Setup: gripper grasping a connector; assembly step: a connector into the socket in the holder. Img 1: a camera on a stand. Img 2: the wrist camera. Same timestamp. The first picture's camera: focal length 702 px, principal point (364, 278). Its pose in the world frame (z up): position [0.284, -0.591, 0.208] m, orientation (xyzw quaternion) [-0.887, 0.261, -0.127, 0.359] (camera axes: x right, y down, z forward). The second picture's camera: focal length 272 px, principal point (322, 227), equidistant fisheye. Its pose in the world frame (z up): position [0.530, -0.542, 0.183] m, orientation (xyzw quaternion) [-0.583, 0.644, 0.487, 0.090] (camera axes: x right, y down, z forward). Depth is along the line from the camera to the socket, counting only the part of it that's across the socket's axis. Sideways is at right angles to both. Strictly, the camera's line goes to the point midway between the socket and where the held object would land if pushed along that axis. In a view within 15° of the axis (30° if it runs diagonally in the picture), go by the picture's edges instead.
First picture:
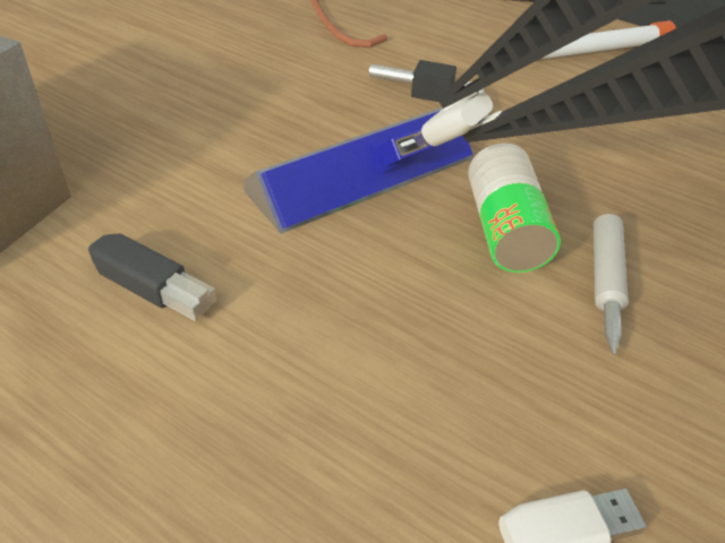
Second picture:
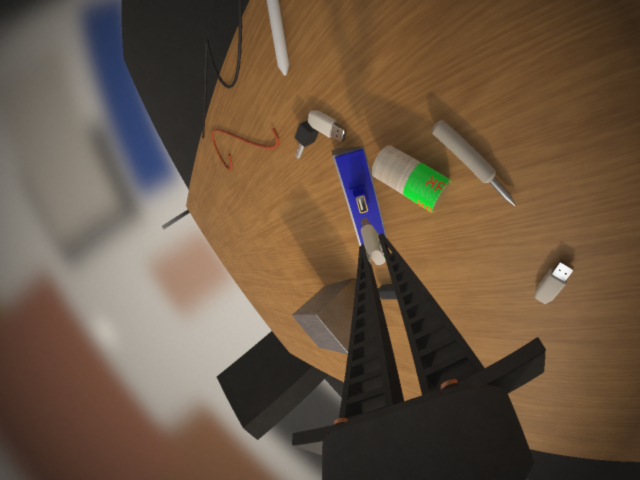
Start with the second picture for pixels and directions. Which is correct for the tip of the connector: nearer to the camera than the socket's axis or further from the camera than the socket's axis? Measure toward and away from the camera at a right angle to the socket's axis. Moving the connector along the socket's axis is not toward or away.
further

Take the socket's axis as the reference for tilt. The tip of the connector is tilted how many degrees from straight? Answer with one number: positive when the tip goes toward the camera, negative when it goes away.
+5.7°

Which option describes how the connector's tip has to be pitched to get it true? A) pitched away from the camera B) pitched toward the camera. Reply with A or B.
A
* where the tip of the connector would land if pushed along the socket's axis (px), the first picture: (399, 146)
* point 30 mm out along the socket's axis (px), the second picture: (367, 222)
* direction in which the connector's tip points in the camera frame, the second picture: [-0.04, -0.55, 0.83]
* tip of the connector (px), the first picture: (426, 133)

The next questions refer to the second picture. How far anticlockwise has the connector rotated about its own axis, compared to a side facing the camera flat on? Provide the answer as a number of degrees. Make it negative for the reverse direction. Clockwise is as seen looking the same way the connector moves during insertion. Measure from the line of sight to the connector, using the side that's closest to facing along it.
15.2
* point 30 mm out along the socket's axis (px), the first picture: (451, 124)
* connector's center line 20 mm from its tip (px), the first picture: (451, 121)

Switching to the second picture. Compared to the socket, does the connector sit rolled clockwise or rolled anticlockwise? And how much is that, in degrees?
17.7° anticlockwise

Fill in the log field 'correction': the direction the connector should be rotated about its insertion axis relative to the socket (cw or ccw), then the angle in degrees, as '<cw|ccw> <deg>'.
cw 17.7
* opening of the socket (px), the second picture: (362, 204)
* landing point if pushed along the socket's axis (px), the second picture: (363, 211)
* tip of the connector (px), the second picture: (367, 224)
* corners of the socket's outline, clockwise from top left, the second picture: (356, 198), (363, 196), (367, 210), (360, 212)
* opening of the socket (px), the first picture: (412, 143)
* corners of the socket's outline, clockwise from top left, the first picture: (397, 141), (422, 132), (426, 144), (401, 154)
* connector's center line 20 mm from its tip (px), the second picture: (372, 240)
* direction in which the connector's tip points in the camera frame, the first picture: [-0.34, 0.01, 0.94]
